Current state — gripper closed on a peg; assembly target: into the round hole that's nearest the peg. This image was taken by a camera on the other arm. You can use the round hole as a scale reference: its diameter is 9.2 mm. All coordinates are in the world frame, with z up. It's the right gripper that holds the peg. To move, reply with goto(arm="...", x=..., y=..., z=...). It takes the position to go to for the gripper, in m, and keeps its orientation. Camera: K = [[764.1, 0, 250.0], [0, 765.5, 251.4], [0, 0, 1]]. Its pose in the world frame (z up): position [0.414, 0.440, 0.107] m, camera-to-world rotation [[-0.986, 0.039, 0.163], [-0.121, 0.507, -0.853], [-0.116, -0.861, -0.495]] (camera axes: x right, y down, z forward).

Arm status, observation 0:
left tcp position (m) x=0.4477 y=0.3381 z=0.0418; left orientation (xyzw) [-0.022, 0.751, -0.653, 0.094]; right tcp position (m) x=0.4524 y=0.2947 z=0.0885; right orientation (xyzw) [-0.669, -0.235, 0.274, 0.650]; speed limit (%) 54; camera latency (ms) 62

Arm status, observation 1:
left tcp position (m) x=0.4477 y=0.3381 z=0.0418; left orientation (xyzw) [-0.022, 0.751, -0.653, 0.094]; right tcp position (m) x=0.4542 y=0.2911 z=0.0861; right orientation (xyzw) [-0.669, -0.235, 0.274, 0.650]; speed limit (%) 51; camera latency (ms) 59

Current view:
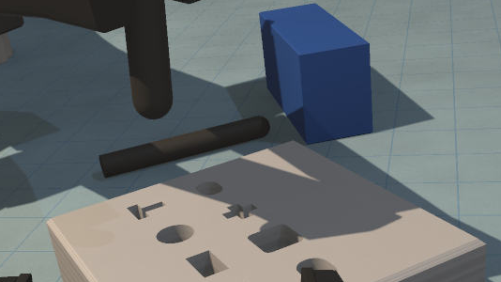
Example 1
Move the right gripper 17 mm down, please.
goto(arm="right", x=0.4542, y=0.2911, z=0.0691)
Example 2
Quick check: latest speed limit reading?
51%
